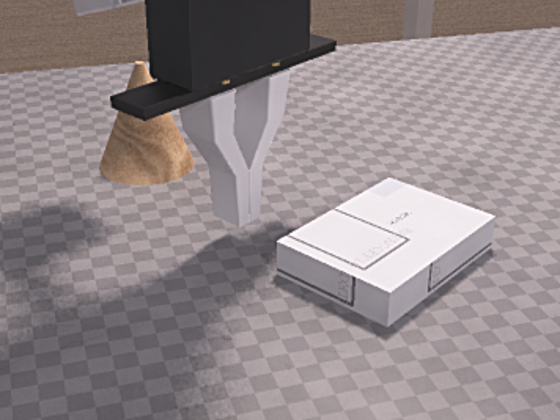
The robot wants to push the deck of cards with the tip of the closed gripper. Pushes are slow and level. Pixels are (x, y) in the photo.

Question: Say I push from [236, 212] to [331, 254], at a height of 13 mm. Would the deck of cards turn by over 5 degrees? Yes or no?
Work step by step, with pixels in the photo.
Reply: In the photo, it goes mostly right.
The center of mass is at [388, 244]. Projected to the push's height, it's at [388, 237].
The push's line passes below the center of mass.
Pushing right, below the center of mass, turns it counterclockwise.
Answer: Yes
